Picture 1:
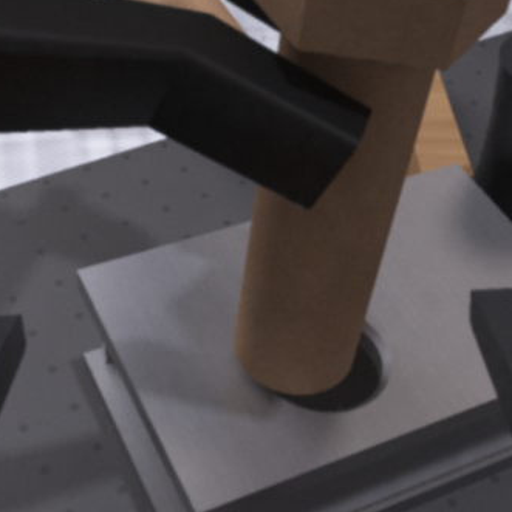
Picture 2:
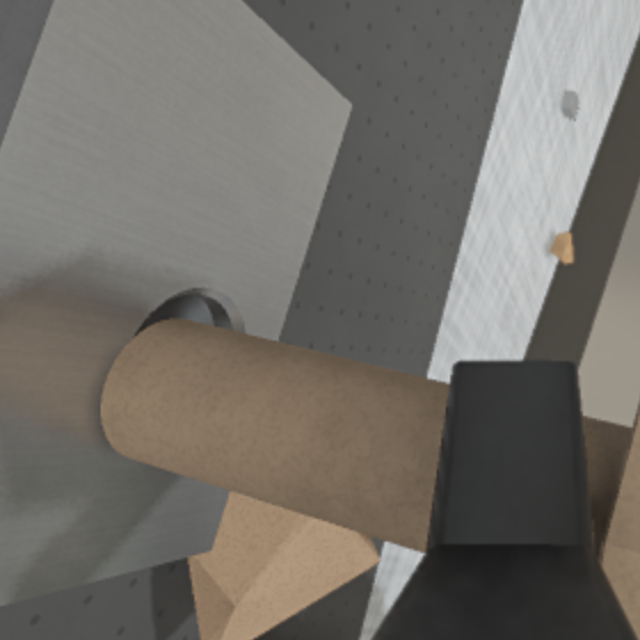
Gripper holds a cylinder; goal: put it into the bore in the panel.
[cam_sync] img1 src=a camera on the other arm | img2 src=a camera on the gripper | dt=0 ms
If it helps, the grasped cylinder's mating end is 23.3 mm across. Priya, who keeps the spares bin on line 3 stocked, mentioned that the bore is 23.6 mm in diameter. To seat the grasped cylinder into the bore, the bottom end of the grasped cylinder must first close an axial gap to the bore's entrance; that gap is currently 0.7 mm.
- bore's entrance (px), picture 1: [323, 357]
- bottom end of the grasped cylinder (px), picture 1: [293, 346]
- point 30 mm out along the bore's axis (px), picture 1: [345, 246]
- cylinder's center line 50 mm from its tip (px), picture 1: [338, 139]
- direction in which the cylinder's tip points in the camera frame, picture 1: [-0.11, 0.70, 0.70]
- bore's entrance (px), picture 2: [189, 363]
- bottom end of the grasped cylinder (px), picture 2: [166, 389]
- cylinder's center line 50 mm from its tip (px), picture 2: [447, 468]
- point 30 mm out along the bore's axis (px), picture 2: [341, 413]
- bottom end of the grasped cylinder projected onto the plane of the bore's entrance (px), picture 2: [163, 387]
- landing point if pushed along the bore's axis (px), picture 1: [293, 348]
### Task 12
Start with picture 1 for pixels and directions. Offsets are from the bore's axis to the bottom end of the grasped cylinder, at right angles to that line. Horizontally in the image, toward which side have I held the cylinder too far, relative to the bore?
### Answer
The left.
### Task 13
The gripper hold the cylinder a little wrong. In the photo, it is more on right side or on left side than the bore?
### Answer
Left side
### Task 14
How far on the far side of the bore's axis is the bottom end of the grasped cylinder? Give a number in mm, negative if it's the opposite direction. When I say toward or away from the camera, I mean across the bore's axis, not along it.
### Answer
1
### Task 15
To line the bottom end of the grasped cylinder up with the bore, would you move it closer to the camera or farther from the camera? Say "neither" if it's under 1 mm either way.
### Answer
neither
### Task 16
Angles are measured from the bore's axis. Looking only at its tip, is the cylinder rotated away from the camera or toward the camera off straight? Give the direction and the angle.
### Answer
Toward the camera, 2°
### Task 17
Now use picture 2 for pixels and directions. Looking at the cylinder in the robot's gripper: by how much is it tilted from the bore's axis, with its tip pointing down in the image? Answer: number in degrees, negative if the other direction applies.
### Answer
3
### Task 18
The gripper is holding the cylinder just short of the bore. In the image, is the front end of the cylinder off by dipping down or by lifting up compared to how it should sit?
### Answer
down
